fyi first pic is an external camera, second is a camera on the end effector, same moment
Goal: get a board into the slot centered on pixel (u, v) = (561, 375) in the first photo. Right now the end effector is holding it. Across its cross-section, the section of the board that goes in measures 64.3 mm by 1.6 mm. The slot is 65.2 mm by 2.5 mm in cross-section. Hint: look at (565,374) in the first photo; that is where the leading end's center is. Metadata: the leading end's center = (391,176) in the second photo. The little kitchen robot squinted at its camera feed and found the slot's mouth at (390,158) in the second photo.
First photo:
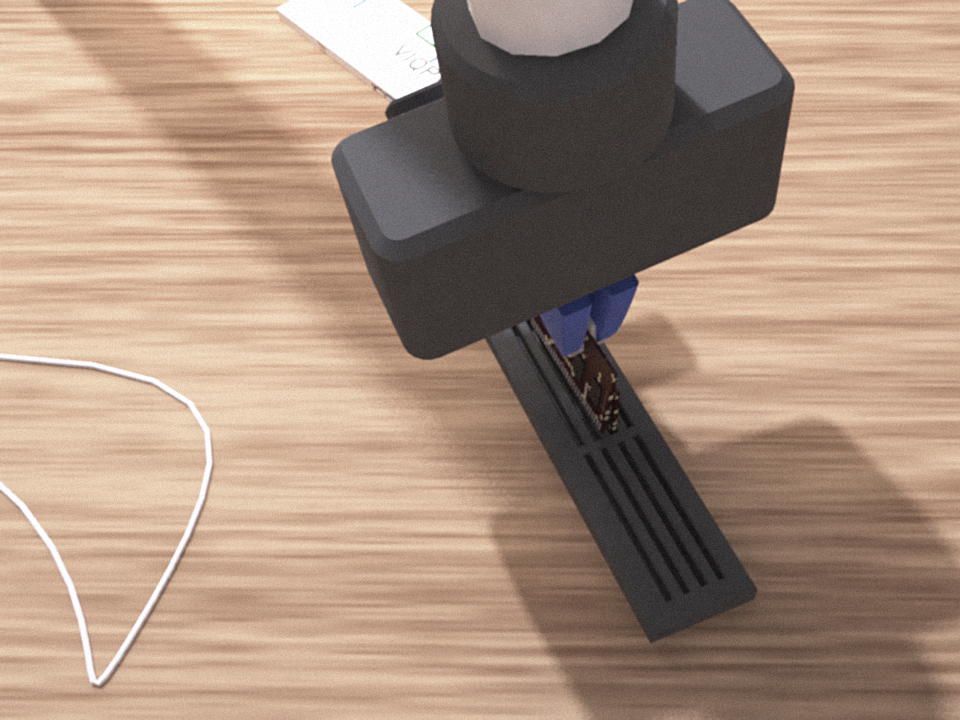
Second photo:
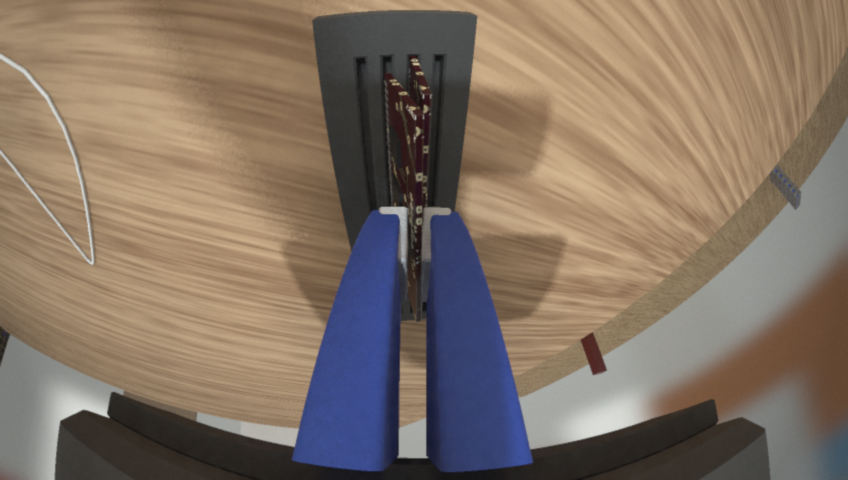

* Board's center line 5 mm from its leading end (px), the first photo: (567,365)
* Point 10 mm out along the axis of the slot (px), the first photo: (562,360)
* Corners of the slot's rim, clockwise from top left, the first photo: (525,318), (530,316), (600,437), (594,439)
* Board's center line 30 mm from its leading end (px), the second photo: (416,242)
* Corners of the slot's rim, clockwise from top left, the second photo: (382,58), (392,58), (397,229), (391,229)
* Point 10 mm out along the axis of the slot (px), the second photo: (392,177)
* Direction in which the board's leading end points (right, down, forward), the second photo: [-0.27, -0.66, 0.71]
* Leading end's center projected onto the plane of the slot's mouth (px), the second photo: (391,167)
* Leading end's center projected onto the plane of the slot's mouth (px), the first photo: (565,381)
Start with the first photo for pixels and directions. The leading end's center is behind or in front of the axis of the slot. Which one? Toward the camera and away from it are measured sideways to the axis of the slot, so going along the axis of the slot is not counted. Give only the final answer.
In front
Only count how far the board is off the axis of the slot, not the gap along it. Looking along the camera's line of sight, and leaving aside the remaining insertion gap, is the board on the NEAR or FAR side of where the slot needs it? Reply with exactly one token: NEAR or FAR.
NEAR
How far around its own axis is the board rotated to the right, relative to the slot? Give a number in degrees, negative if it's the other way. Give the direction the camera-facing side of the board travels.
0
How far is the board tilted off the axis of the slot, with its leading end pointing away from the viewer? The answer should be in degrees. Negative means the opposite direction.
-8
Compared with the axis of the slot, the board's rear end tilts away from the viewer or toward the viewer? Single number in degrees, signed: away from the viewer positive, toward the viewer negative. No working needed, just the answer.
8
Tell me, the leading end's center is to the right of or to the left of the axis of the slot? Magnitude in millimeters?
Right, 1.6 mm
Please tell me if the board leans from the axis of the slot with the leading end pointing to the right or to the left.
Left
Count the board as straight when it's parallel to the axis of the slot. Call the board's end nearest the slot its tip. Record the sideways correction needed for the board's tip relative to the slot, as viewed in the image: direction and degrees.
Right, 5°
